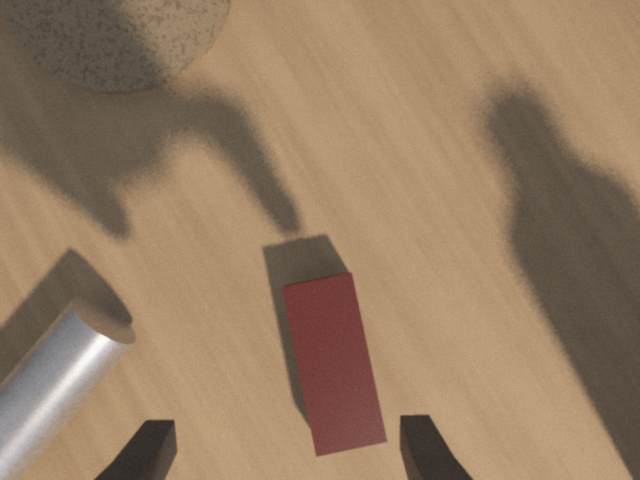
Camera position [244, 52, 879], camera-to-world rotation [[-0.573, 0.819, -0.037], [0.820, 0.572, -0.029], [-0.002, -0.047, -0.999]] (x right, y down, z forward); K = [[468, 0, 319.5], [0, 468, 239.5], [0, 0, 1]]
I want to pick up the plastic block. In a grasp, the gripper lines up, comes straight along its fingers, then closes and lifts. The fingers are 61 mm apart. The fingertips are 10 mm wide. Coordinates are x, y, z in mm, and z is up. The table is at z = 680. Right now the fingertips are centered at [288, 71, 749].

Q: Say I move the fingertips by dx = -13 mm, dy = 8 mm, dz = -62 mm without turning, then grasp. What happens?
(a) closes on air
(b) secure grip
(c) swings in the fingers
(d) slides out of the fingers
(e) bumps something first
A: b

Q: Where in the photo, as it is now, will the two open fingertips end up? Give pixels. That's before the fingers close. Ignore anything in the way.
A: [257, 363] and [407, 360]

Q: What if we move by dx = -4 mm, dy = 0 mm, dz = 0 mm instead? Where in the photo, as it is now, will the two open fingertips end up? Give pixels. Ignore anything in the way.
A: [185, 423] and [408, 419]
